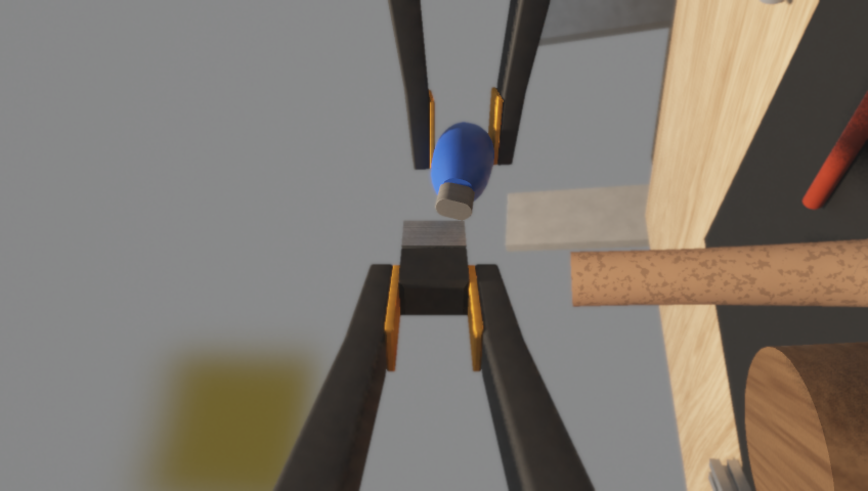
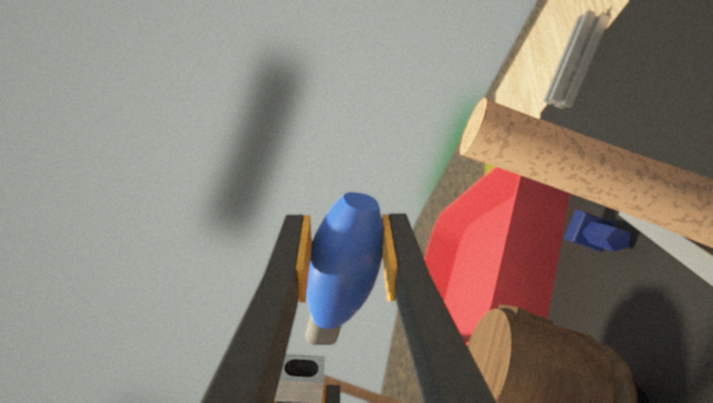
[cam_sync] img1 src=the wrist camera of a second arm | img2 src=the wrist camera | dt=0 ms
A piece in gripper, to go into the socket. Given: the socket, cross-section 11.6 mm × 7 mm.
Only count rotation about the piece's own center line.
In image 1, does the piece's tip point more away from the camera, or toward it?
toward
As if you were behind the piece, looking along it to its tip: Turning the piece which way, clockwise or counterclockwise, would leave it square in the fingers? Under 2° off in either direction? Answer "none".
clockwise
